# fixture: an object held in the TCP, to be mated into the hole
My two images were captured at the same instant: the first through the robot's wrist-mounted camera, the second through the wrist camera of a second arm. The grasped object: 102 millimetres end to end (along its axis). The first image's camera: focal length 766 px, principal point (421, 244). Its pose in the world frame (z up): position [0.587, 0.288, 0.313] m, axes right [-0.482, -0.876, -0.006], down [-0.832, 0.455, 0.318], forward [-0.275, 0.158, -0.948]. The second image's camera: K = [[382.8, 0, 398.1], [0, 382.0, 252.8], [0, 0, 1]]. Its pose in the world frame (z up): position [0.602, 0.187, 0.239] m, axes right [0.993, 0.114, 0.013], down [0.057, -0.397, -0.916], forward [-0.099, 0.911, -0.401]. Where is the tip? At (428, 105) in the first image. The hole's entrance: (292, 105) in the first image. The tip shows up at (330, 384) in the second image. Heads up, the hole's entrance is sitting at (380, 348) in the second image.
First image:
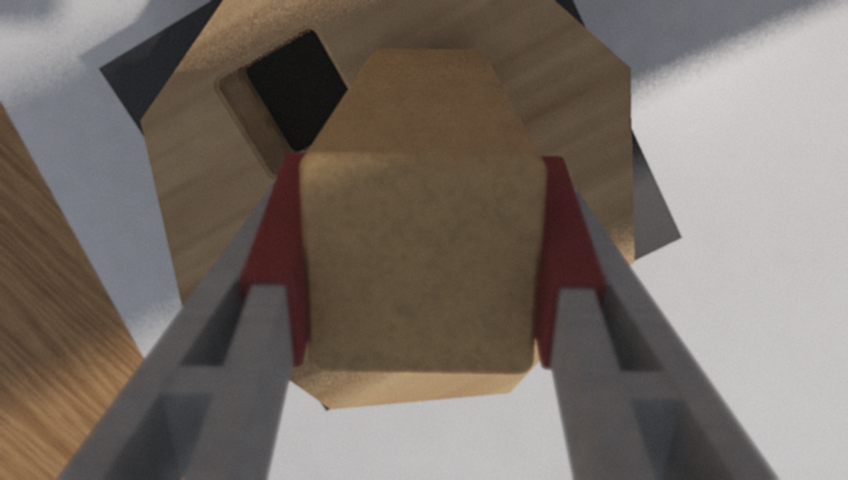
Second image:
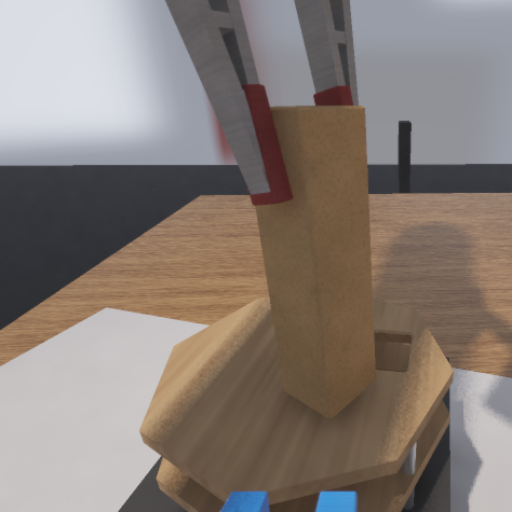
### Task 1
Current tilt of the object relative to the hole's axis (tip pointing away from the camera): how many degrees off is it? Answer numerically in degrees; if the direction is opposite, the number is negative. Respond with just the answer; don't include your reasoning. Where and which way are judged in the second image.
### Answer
-2

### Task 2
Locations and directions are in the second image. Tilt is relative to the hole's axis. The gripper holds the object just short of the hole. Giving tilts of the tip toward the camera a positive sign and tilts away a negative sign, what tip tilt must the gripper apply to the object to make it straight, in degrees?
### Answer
-2°

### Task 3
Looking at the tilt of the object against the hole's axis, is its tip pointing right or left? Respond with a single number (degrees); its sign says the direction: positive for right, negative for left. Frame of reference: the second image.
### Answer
+1

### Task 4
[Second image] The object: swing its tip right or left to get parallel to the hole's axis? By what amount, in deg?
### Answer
Left, 1 degree

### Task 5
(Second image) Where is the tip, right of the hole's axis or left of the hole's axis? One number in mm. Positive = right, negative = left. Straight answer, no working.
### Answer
-22

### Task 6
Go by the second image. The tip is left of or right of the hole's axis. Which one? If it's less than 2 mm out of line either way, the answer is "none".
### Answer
Left

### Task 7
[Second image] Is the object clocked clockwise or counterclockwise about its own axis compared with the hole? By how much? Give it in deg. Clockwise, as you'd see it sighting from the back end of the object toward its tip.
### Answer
Clockwise, 29 degrees

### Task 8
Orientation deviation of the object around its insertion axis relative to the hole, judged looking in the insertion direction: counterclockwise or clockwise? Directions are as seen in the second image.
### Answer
clockwise

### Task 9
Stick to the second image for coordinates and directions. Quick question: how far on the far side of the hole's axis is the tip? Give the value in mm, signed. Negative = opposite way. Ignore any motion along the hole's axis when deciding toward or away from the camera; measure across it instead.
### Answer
-24
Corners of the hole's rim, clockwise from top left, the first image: (214, 82), (311, 25), (369, 127), (274, 179)
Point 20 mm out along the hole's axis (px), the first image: (277, 118)
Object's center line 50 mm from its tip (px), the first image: (426, 156)
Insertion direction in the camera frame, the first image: [0.01, -0.32, 0.95]
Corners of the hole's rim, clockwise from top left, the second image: (358, 329), (412, 333), (407, 371), (344, 365)
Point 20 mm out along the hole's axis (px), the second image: (380, 311)
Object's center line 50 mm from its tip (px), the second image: (319, 269)
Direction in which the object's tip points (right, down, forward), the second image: [0.01, 0.93, 0.38]
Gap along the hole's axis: 3 mm
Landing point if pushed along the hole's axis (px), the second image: (331, 390)
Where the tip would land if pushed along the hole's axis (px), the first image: (428, 103)
